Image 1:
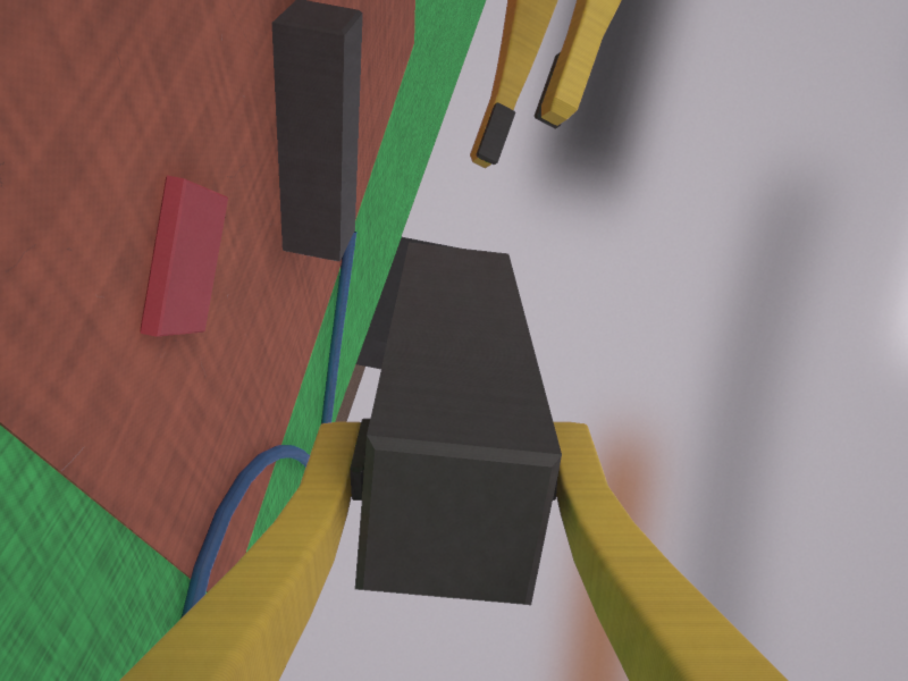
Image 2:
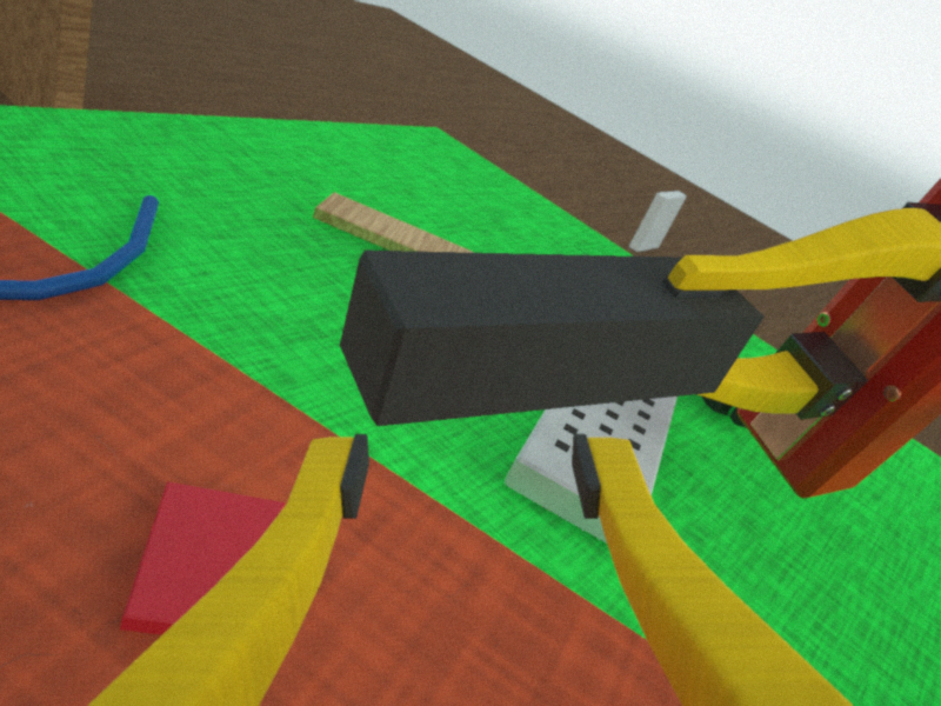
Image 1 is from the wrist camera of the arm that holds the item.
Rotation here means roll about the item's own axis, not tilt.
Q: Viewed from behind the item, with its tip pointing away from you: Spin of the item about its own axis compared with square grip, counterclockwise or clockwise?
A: clockwise
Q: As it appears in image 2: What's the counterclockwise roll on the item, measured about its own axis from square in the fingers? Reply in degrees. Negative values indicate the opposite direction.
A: 7
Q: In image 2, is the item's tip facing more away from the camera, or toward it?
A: toward
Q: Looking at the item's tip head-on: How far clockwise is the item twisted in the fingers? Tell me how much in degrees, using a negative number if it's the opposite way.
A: -7
